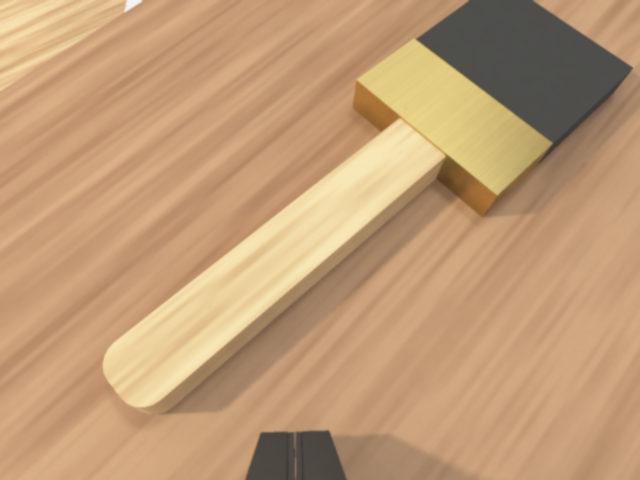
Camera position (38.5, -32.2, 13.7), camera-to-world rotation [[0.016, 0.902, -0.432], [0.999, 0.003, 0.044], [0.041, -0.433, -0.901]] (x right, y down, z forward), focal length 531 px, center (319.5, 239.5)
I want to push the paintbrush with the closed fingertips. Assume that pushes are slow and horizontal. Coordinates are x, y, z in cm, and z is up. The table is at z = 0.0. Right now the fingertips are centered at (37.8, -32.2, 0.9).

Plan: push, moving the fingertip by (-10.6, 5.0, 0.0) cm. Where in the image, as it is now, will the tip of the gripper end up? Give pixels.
(458, 90)

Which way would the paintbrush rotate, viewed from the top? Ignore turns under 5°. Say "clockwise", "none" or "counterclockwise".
none
